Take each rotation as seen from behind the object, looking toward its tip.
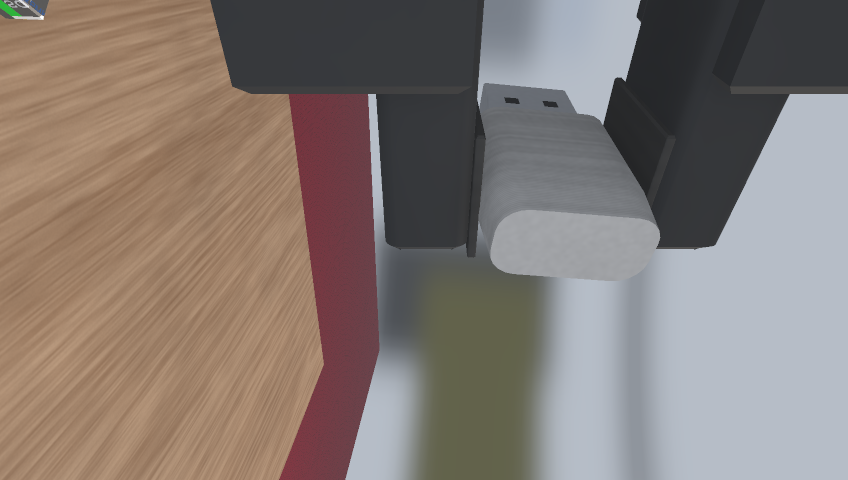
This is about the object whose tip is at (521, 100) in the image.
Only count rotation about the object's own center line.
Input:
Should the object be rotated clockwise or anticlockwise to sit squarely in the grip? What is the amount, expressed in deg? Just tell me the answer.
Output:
Anticlockwise, 5°

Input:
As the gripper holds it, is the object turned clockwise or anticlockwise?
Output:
Clockwise
